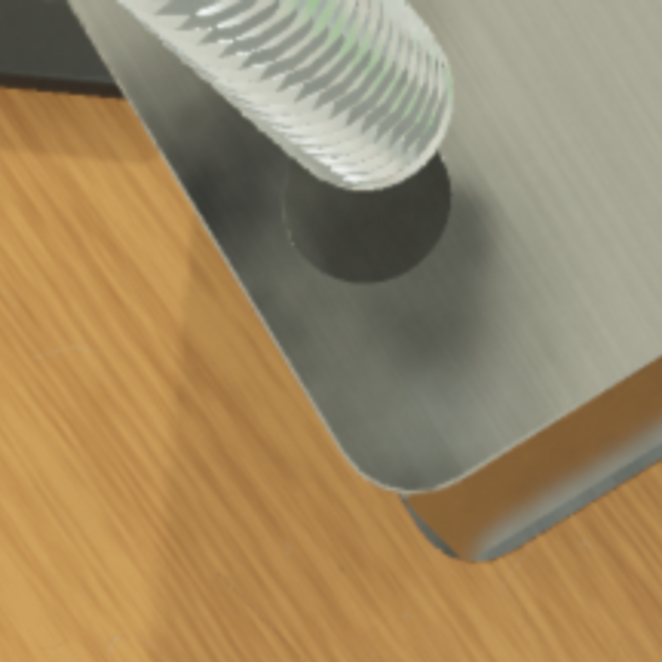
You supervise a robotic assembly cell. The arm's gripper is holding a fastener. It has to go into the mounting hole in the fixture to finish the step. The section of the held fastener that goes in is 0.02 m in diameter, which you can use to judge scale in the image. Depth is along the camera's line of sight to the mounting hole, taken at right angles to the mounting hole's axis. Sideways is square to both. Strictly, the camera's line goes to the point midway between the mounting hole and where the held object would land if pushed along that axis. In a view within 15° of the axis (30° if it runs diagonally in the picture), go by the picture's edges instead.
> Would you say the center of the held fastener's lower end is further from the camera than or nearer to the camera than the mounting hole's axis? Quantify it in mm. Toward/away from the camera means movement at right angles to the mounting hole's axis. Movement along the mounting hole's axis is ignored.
Further, 0.2 mm
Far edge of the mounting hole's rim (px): (327, 122)
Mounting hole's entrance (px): (365, 198)
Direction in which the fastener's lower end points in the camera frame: [0.21, -0.01, 0.98]
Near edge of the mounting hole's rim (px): (403, 273)
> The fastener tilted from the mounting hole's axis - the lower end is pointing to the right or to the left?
Right
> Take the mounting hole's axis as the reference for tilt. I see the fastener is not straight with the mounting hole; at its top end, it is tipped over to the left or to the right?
It is tipped to the left.
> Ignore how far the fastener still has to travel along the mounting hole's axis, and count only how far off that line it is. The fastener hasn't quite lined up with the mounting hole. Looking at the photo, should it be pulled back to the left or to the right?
It should be pulled back to the left.
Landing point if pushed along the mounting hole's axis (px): (403, 176)
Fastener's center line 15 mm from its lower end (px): (323, 54)
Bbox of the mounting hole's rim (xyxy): [281, 113, 450, 283]
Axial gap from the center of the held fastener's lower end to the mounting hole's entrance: 23.8 mm
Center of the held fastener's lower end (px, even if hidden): (370, 103)
